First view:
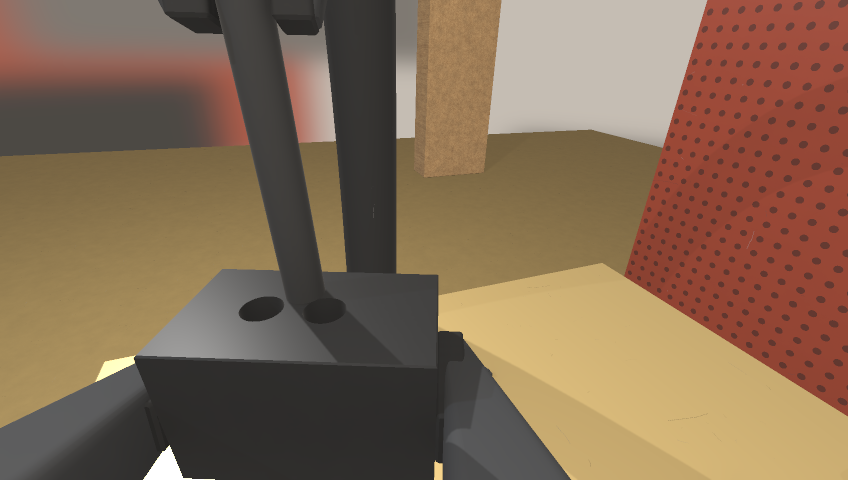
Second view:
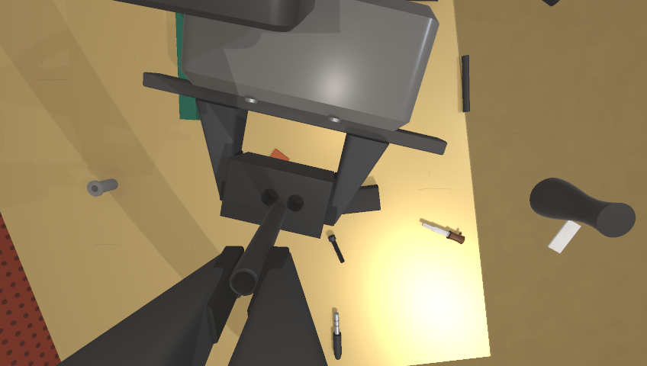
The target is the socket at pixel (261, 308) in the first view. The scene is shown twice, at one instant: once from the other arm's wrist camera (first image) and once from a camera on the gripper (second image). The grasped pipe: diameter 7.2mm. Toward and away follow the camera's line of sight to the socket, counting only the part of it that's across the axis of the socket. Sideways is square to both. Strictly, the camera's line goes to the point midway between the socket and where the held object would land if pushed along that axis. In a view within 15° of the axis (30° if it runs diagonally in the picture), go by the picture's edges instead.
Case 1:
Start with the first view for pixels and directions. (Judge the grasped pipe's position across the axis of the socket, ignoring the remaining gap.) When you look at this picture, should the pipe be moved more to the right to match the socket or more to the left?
left
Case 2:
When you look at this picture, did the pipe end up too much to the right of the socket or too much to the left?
right
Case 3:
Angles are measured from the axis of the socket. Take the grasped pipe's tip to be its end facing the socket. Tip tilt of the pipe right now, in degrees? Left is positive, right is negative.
-2.7°
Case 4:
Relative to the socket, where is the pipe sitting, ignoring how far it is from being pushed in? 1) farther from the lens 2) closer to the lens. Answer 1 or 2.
1
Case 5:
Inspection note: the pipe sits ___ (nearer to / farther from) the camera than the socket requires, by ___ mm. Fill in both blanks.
Farther from, 2 mm
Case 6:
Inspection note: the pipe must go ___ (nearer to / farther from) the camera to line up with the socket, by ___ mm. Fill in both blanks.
Nearer to, 2 mm
